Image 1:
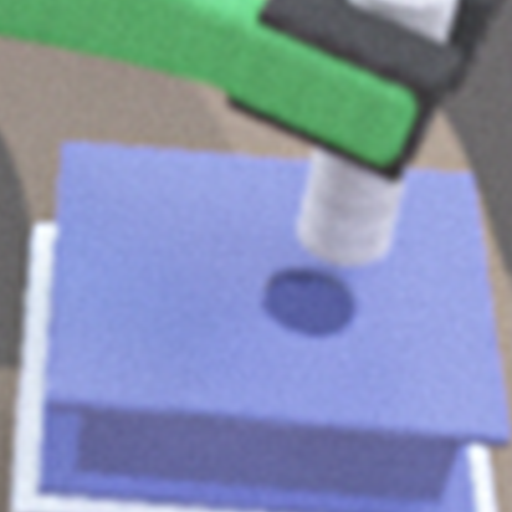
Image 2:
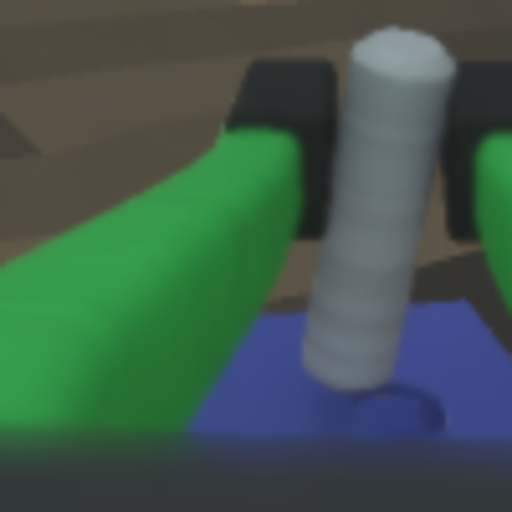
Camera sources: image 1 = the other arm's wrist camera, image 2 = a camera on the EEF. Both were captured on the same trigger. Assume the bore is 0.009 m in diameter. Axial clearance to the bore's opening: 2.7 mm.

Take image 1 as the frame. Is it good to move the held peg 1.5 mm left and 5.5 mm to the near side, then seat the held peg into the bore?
Yes. It's already straight, so go ahead.
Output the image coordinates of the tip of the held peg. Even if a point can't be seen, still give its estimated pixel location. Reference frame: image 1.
x=340, y=245
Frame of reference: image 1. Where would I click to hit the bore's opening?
x=310, y=300
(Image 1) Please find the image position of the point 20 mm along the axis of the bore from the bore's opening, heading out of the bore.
x=348, y=141
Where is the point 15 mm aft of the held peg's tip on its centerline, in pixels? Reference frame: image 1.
x=370, y=126
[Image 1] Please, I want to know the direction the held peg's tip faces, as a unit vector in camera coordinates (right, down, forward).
[-0.04, 0.68, 0.73]
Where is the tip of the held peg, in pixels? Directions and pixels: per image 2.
x=345, y=374
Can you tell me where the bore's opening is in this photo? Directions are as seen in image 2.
x=400, y=409
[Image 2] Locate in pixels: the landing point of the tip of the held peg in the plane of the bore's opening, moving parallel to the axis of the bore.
x=340, y=397
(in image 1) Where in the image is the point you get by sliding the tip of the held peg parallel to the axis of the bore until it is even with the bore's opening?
x=335, y=265
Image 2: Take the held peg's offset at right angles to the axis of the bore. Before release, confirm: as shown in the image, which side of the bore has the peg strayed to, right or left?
Left
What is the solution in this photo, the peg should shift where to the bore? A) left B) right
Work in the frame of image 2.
B
